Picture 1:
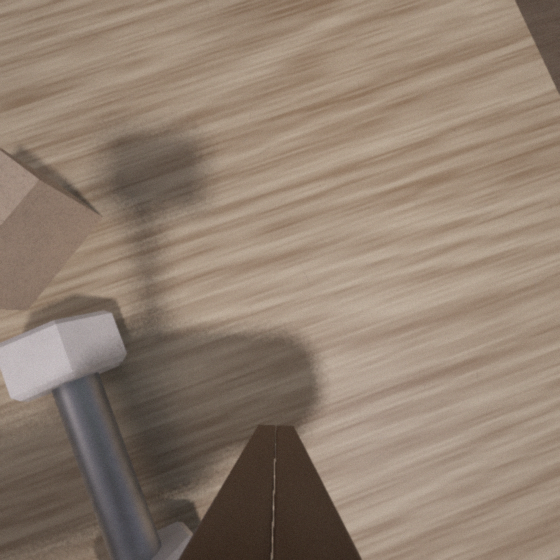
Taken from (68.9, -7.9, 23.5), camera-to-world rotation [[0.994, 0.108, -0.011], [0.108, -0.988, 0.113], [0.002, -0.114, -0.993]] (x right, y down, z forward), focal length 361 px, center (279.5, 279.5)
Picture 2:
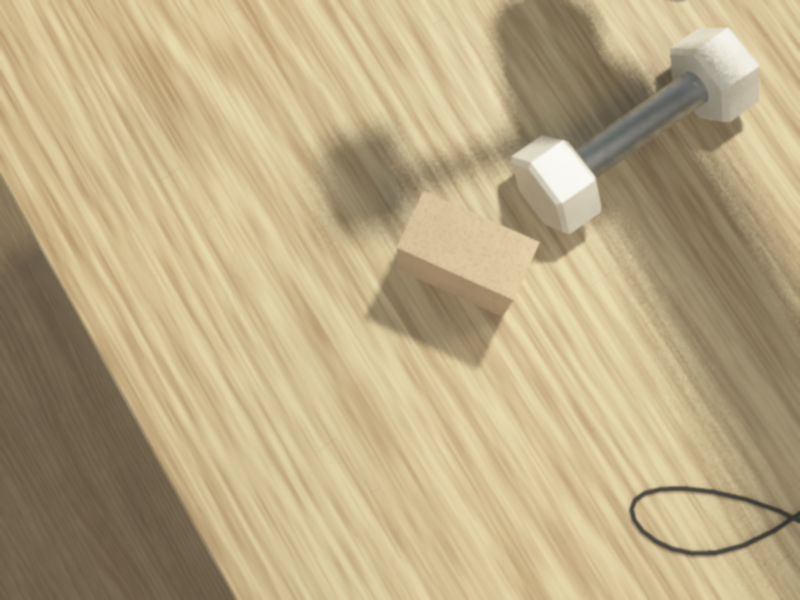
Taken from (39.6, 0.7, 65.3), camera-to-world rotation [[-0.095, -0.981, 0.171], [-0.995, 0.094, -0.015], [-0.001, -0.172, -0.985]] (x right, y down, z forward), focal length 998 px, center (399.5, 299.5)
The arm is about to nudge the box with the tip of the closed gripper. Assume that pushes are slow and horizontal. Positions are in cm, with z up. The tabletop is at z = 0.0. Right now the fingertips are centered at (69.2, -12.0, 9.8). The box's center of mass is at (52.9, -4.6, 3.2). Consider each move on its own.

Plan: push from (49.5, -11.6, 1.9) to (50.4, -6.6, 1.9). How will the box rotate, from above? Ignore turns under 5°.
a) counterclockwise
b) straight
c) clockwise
c

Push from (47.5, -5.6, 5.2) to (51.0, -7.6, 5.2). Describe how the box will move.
It slides, and turns counterclockwise by about 30° (seen from above).

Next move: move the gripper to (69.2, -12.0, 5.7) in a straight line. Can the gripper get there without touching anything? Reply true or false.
true

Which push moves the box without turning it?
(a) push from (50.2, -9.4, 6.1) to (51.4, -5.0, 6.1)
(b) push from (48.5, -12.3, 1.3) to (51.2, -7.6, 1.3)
(b)

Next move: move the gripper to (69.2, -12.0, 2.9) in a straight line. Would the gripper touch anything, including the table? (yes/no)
no
